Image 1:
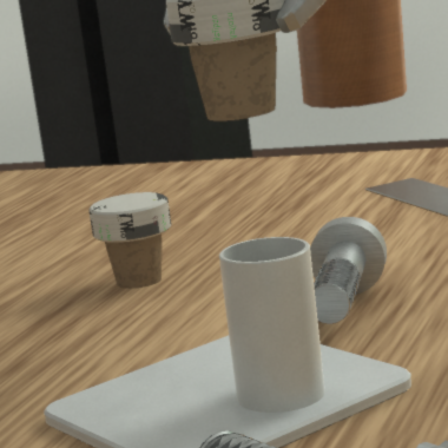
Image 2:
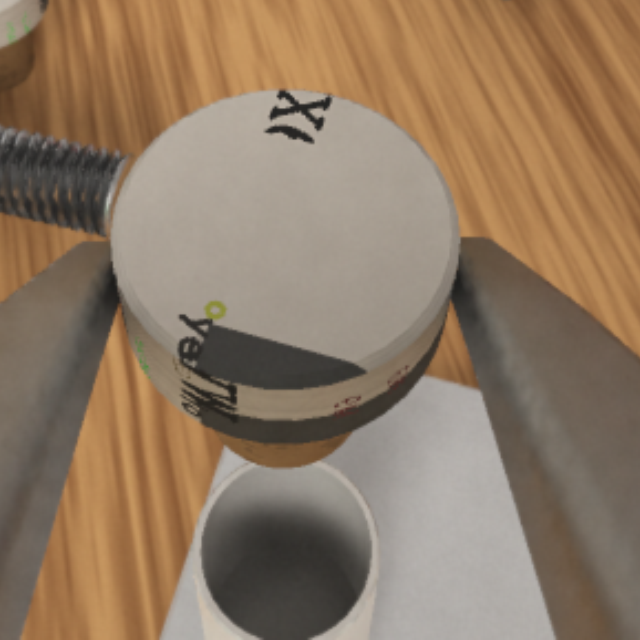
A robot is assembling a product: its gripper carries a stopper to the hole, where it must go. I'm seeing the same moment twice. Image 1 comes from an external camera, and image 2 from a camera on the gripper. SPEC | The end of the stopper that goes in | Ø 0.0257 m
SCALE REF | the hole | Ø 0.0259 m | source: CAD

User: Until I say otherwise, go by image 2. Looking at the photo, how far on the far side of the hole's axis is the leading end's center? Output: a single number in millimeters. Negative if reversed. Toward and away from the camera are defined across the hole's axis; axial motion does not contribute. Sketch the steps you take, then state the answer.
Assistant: Image 2: leading end at [283, 385], hole at [286, 546]
Image 1: leading end at [241, 113], hole at [263, 249]
Let g be the gap along the axis, d the offset away from image 2's camera, and s the offset to the right in image 2
s ≈ -0.2 mm
In image 2 it looks 18.0 mm out along the axis: 0.32 g + 0.95 d = 18.0
In image 1 it looks 41.9 mm out along the axis: 0.96 g - 0.22 d + 0.15 s = 41.9
Solving: g = 44.6 mm, d = 3.9 mm
Answer: 3.9

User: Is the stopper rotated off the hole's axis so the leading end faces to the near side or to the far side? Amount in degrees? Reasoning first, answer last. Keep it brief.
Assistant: Leading end at [283, 385]
30 mm back along its center line: [285, 256]
If it were straight, that would be at [282, 256]
The difference has a component of 0.1 px to the far side
At about 8.18 px/mm, that's 0.1 / 8.18 = 0.0 mm
Its tail end leans asin(0.0 / 30) = 0° that way
Answer: 0 degrees

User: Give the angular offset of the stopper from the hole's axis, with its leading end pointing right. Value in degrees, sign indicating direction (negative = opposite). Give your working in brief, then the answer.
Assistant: Leading end at [283, 385]
30 mm back along its center line: [285, 256]
If it were straight, that would be at [282, 256]
The difference has a component of 3.1 px right
At about 9.32 px/mm, that's 3.1 / 9.32 = 0.3 mm
Its tail end leans asin(0.3 / 30) = 1° that way, so its leading end points left
Answer: -1
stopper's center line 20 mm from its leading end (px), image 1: [233, 47]
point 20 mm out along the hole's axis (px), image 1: [256, 188]
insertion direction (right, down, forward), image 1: [0.15, 0.95, 0.28]
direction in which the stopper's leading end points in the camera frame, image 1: [0.16, 0.95, 0.27]
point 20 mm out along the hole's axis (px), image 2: [286, 494]
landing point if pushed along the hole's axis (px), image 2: [284, 519]
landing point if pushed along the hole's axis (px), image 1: [257, 253]
